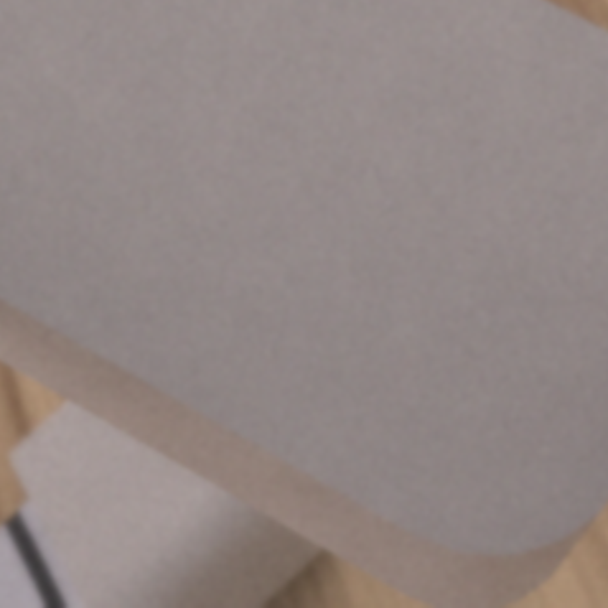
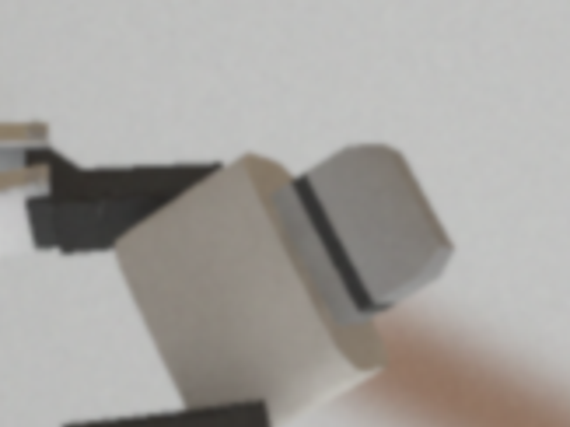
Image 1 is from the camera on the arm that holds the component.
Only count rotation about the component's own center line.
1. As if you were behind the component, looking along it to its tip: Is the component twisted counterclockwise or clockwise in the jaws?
Clockwise
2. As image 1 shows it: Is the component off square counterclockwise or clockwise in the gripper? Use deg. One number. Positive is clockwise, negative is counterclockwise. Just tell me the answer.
26.2
